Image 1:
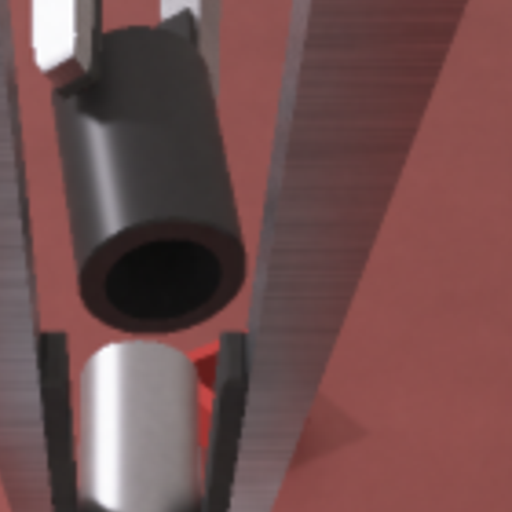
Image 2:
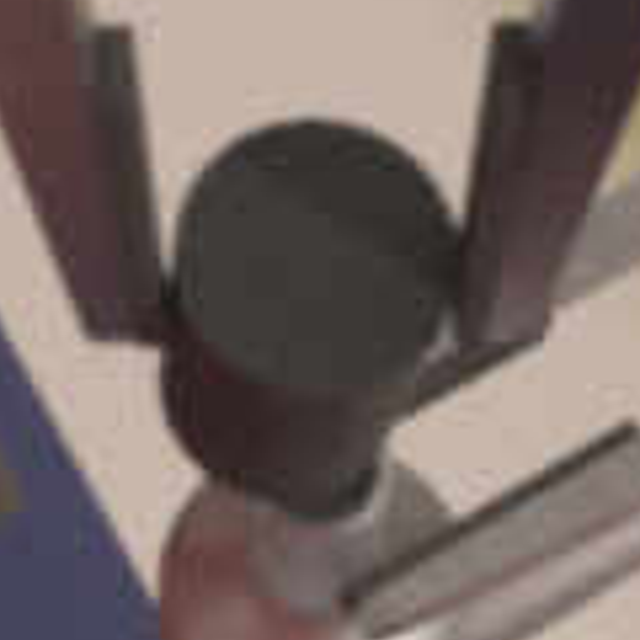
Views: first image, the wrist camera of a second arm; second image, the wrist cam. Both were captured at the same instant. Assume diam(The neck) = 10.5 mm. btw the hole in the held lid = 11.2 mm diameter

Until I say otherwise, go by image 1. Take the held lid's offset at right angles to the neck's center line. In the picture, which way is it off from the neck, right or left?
right

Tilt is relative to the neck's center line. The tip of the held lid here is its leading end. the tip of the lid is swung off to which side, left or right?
right

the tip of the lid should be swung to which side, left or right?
left

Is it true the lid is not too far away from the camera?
No

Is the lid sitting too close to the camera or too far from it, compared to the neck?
Too far
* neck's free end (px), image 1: (139, 378)
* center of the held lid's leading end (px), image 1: (163, 281)
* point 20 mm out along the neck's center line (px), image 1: (139, 210)
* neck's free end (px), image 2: (318, 465)
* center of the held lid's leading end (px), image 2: (279, 384)
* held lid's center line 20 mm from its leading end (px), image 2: (310, 279)
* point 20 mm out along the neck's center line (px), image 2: (321, 354)
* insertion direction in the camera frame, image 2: [0.00, 0.27, 0.96]
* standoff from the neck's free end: 12.9 mm
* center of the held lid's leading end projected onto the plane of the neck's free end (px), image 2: (280, 453)
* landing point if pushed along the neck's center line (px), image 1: (164, 391)

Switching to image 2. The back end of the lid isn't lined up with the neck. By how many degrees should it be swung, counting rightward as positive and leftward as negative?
-6°

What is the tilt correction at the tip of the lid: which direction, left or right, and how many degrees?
Right, 6°

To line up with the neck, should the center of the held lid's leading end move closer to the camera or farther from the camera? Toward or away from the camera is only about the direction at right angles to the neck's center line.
closer
